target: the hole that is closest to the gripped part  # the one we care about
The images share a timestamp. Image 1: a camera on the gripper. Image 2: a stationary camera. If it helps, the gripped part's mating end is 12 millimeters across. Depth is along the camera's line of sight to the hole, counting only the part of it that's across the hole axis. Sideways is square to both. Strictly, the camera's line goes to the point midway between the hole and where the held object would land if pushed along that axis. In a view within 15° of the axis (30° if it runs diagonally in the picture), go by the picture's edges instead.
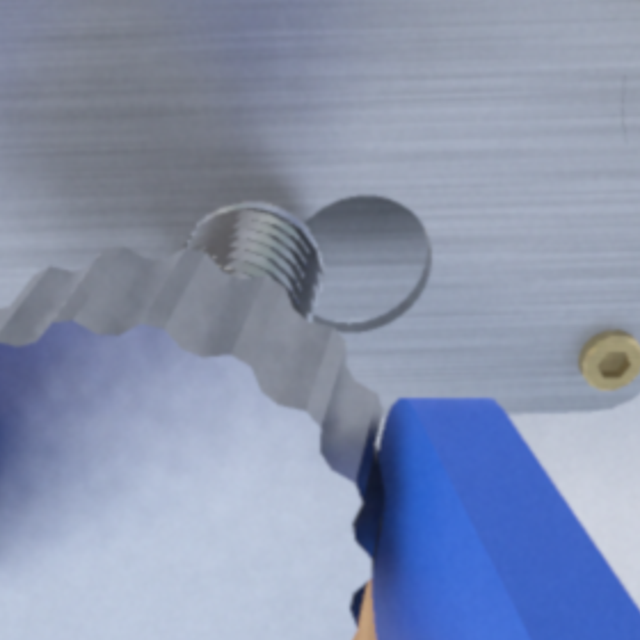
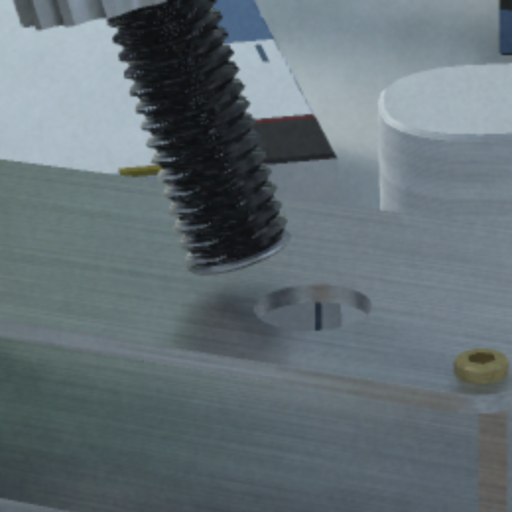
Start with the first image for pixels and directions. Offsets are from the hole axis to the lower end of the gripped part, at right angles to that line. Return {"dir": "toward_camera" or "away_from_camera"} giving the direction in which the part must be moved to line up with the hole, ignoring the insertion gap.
{"dir": "away_from_camera"}
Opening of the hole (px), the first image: (358,265)
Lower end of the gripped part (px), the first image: (254,267)
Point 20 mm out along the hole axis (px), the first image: (401,370)
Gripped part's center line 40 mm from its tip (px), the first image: (128,533)
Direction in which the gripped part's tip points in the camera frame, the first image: [0.28, -0.54, 0.79]
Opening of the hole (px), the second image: (312,307)
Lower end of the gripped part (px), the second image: (239,255)
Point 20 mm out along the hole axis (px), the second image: (307,126)
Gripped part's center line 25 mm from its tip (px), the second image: (169,33)
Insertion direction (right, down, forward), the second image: [0.06, 0.89, 0.45]
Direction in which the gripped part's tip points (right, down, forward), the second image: [0.31, 0.90, 0.32]
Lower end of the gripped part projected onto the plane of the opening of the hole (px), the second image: (241,289)
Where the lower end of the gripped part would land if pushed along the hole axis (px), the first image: (250,249)
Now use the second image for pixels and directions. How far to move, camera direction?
6 mm toward the camera.
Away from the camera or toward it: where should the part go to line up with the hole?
Toward it
